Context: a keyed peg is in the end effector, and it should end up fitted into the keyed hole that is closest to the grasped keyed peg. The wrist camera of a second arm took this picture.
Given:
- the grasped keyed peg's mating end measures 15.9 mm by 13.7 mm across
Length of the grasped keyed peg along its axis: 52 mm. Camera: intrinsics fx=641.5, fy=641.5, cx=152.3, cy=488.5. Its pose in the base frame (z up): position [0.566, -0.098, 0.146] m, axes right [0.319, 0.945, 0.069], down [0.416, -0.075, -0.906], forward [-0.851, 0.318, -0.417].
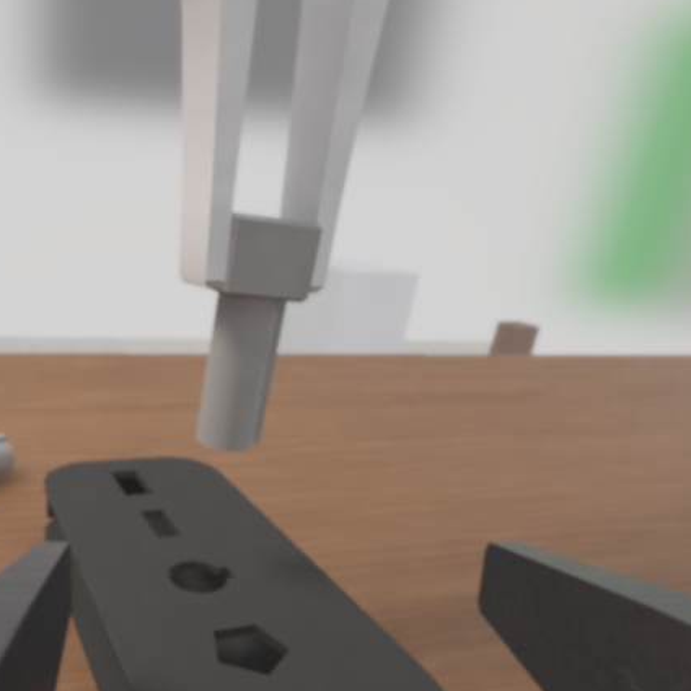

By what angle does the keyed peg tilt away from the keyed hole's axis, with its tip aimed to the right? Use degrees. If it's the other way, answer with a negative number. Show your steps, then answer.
Tip at (223, 441)
50 mm back along its center line: (260, 223)
If it were straight, that would be at (250, 222)
The difference has a component of 10.6 px to the right
At about 4.68 px/mm, that's 10.6 / 4.68 = 2.3 mm
Its upper end leans asin(2.3 / 50) = 3° that way, so its tip points to the left
Answer: -3

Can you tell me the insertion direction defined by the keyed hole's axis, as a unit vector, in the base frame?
[0.00, 0.00, -1.00]

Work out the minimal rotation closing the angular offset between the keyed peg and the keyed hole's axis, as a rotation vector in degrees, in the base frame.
[3, 0, 0]

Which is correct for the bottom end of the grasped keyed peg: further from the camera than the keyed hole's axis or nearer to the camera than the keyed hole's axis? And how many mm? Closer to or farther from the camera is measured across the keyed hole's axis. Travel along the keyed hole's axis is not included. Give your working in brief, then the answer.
Tip at (223, 441), keyed hole at (197, 575)
Gap along the axis ≈ 37.3 mm
Pushed straight in, it lands at (207, 570)
Its miss has a component of 6.8 px further from the camera
Scale that way ≈ 1.97 px/mm
Offset = 6.8 / 1.97 = 3.5 mm
Answer: further, 3.5 mm

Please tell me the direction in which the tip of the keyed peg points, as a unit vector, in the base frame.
[0.00, -0.05, -1.00]

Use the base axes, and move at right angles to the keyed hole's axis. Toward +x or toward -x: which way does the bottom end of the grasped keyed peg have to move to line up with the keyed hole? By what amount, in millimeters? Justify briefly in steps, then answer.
Move to the right ≈ -2.4 mm, along [0.44, 0.90, 0.00]
Move further from the camera ≈ -3.5 mm, along [-0.90, 0.44, 0.00]
x: -2.4 × 0.44 + -3.5 × -0.9 = 2.1 mm
Answer: +x, 2.1 mm

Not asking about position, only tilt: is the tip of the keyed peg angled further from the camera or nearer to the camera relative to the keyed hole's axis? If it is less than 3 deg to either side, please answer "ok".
ok

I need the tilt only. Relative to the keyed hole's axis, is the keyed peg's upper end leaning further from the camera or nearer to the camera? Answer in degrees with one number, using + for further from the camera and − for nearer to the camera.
+1

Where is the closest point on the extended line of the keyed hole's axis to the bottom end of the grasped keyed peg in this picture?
(212, 445)
